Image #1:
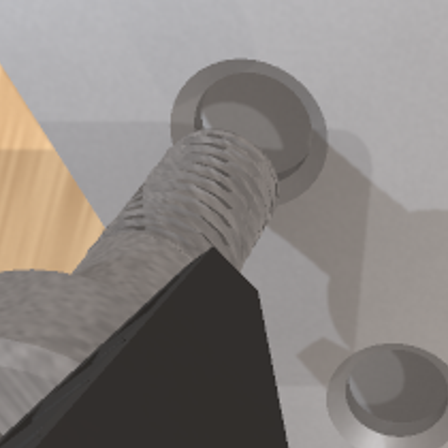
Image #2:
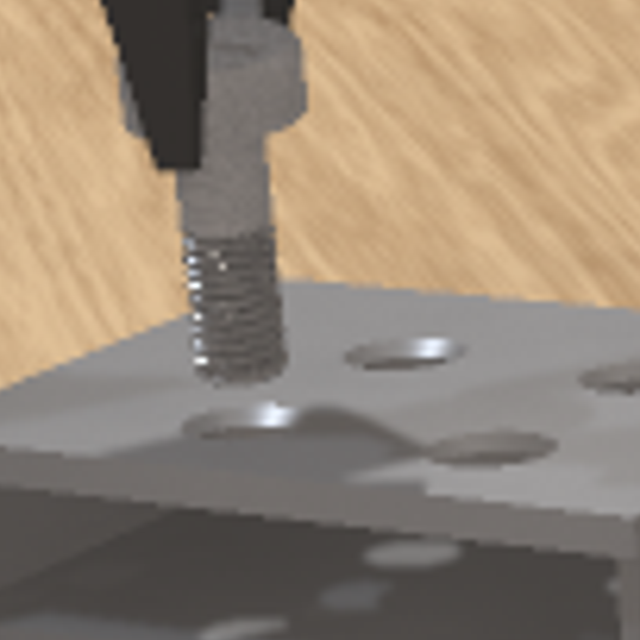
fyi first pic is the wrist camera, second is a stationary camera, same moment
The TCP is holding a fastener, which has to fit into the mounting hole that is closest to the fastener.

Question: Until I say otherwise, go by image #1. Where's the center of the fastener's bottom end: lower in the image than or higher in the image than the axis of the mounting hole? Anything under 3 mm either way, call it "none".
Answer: none
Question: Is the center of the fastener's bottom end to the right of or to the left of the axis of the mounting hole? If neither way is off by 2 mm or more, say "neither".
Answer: neither
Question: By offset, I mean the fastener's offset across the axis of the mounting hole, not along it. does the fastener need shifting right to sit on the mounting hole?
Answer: yes
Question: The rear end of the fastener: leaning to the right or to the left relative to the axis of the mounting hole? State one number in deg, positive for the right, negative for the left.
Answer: -6
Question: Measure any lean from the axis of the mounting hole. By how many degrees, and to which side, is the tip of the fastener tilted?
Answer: 6° to the right
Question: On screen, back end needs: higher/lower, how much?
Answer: Higher, 7°
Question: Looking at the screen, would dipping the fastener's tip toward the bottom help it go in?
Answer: Yes
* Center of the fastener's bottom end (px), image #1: (224, 179)
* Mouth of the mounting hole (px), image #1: (249, 136)
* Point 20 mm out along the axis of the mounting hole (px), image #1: (201, 210)
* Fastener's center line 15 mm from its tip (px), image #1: (170, 259)
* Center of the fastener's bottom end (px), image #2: (241, 368)
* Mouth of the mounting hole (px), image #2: (245, 423)
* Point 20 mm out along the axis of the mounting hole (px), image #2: (233, 268)
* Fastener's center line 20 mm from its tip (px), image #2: (226, 220)
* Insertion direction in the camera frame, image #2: [0.06, 0.95, 0.29]
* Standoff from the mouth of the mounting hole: 7.6 mm
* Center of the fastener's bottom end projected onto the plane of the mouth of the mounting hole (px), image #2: (246, 427)
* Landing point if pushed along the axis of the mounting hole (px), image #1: (240, 153)
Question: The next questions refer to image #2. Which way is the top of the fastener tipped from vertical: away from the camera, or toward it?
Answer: toward
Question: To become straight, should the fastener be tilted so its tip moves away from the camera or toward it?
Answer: It should be tilted so its tip moves toward the camera.
